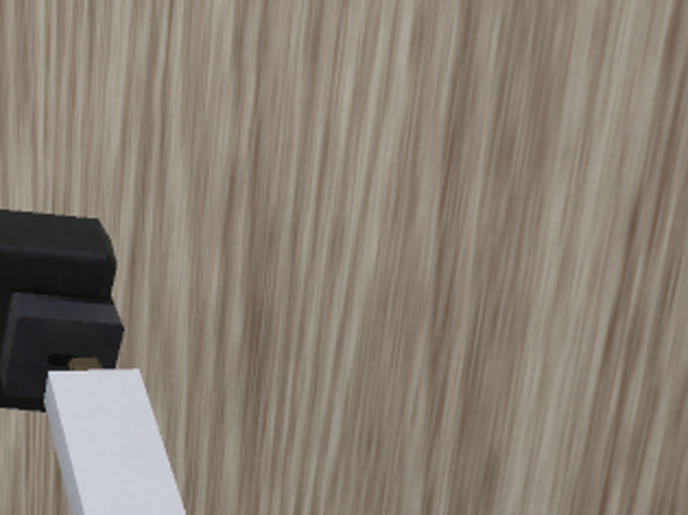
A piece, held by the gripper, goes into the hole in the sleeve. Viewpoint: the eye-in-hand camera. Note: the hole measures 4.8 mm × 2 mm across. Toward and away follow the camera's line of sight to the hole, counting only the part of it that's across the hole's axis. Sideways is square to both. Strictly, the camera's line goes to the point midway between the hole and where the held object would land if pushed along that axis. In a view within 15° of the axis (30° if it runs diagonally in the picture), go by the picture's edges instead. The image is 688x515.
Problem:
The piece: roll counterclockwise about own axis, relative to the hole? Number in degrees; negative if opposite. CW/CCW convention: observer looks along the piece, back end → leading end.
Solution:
5

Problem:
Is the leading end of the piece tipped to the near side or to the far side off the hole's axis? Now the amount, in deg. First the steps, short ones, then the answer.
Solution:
If it were straight, the piece would be seen about 29° from end-on
It's seen about 40° from end-on
Its back end leans 40 - 29 = 11° to the far side, so its leading end points to the near side
Answer: near side, 11°

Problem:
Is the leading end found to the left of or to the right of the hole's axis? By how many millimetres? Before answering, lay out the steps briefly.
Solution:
Leading end at (84, 362), hole at (63, 360)
Gap along the axis ≈ 2.2 mm
Pushed straight in, it lands at (82, 355)
Its miss has a component of 19.9 px right
Scale that way ≈ 7.15 px/mm
Offset = 19.9 / 7.15 = 2.8 mm
Answer: right, 2.8 mm
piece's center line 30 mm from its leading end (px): (126, 509)
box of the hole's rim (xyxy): [46, 353, 79, 367]
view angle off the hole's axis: 29°
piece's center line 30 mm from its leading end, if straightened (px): (121, 475)
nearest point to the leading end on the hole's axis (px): (65, 367)
